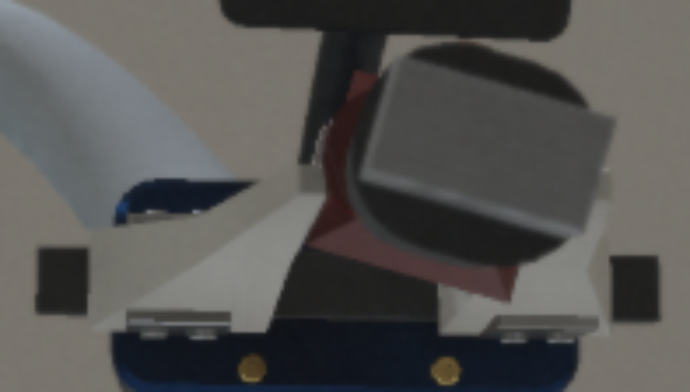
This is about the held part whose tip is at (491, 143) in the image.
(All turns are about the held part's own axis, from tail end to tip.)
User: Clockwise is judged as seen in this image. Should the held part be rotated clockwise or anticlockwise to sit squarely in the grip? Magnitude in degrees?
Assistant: anticlockwise, 15.3°

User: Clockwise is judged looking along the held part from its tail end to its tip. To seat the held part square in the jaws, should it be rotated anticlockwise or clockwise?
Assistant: clockwise
